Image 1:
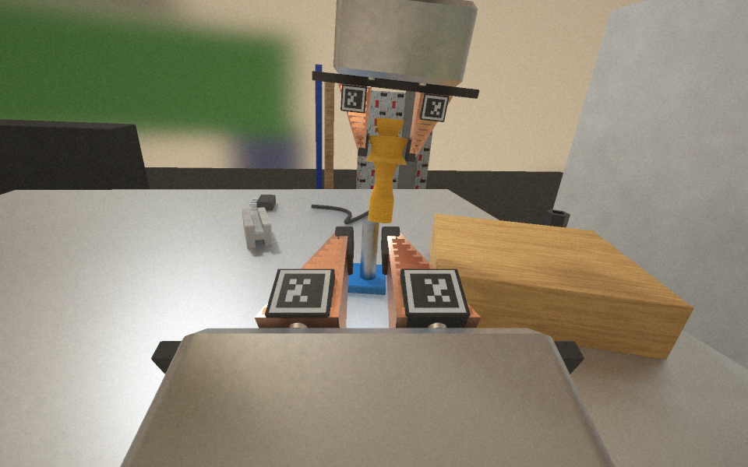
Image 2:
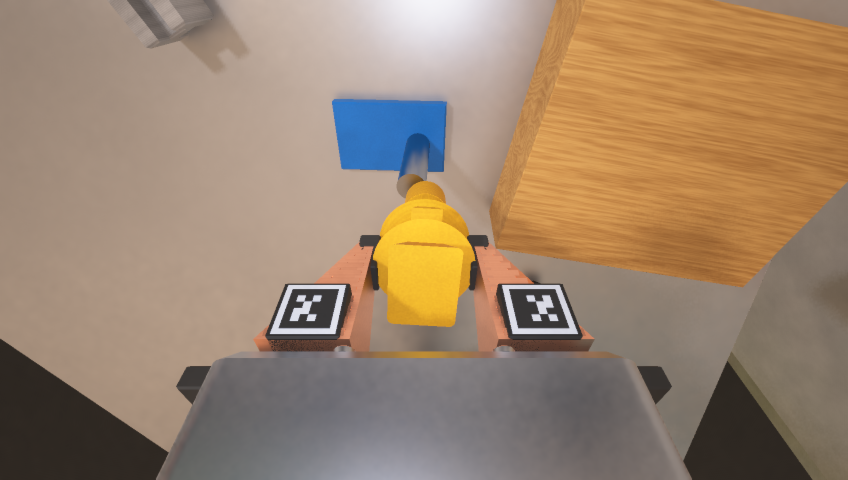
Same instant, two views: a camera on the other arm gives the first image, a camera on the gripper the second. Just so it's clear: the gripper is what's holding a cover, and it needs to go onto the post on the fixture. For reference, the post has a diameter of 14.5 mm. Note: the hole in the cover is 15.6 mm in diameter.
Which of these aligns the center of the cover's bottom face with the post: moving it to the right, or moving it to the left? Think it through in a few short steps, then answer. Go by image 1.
Leading end at (379, 221), post at (370, 221)
Gap along the axis ≈ 2.8 mm
Pushed straight on, it lands at (379, 224)
Its miss has a component of 8.7 px to the right
Scale that way ≈ 1.2 px/mm
Offset = 8.7 / 1.2 = 7.2 mm
Final answer: Left
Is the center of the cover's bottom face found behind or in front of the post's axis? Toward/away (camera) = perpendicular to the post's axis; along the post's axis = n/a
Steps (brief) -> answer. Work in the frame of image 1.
Image 1: leading end at (379, 221), post at (370, 221)
Image 2: leading end at (425, 200), post at (411, 187)
Let g be the gap along the axis, d the offset away from image 1's camera, and s the offset to the right in image 1
s ≈ 7.3 mm
In image 1 it looks 0.7 mm out along the axis: 0.94 g + 0.35 d - 0.01 s = 0.7
In image 2 it looks 5.1 mm out along the axis: 0.49 g - 0.86 d - 0.13 s = 5.1
Solving: g = 2.8 mm, d = -5.4 mm
Final answer: In front
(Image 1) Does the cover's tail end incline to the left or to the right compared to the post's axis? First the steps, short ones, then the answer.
Leading end at (379, 221)
50 mm back along its center line: (386, 159)
If it were straight, that would be at (384, 159)
The difference has a component of 2.2 px to the right
At about 1.29 px/mm, that's 2.2 / 1.29 = 1.7 mm
Its tail end leans asin(1.7 / 50) = 2° that way, so its leading end points to the left
Final answer: Right
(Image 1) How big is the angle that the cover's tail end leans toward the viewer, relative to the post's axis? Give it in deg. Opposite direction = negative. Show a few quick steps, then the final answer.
If it were straight, the cover would be seen about 70° from end-on
It's seen about 81° from end-on
Its tail end leans 81 - 70 = 11° away from the viewer, so its leading end points toward the viewer
Final answer: -11
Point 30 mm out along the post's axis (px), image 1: (373, 186)
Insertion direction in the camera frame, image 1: [-0.05, 0.92, 0.38]
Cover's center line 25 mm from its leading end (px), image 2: (425, 219)
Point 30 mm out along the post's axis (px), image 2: (405, 221)
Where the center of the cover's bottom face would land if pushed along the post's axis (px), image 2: (425, 197)
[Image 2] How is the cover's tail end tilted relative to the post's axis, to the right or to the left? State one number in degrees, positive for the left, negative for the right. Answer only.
-1
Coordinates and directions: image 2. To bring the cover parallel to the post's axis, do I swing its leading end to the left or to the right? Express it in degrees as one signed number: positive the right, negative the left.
+1
